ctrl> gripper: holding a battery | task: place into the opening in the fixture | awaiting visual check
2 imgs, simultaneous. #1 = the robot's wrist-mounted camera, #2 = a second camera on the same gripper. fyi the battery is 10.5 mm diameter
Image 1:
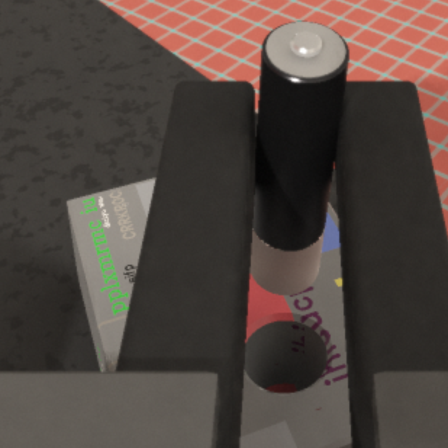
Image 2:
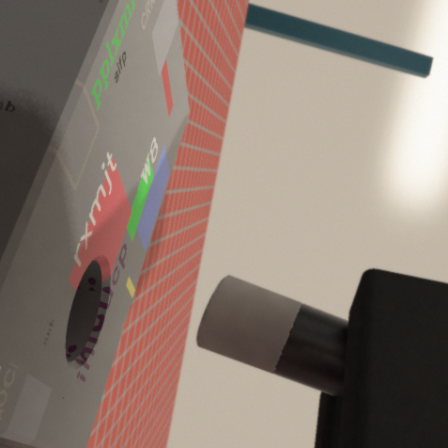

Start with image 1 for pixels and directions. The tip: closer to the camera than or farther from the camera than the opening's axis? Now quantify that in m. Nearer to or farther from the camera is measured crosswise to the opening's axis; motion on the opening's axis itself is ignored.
0.004 m farther
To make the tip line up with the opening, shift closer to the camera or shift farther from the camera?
closer
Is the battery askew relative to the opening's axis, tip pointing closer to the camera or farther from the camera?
farther
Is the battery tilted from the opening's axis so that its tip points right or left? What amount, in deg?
4 deg left
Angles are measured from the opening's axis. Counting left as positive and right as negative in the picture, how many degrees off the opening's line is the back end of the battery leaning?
-4°
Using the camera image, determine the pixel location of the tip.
(283, 264)
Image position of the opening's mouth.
(284, 351)
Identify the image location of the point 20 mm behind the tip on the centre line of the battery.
(292, 178)
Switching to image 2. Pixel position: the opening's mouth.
(89, 311)
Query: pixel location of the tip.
(211, 309)
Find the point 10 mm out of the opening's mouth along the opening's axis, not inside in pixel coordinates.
(172, 325)
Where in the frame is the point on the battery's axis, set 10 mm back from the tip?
(281, 335)
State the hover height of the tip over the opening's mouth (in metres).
0.014
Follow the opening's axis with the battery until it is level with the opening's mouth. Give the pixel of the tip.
(100, 289)
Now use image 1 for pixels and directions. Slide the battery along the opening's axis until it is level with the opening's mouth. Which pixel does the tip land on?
(284, 331)
